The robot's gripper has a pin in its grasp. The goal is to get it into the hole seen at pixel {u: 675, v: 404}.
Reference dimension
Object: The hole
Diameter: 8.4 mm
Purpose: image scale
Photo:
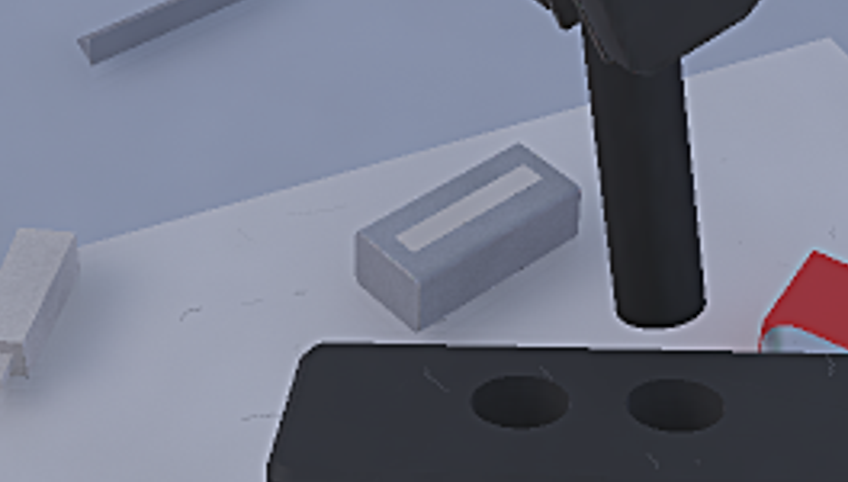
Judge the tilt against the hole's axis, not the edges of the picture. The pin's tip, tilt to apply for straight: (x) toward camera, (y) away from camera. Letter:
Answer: x
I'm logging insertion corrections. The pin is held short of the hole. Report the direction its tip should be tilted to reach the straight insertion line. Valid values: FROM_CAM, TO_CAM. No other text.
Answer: TO_CAM
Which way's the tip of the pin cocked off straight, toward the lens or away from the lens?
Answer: Away
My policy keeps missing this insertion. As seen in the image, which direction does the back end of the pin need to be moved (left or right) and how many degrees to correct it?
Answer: Right, 7 degrees
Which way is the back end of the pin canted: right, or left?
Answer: It's canted left.
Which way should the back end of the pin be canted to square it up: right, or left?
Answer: It should be canted right.
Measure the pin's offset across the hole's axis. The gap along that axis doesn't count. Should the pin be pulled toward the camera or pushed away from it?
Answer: pulled
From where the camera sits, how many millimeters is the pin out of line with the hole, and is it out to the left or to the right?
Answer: 2 mm, to the left
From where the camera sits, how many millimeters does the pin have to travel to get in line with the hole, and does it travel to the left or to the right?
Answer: 2 mm, to the right
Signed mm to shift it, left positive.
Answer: -2 mm
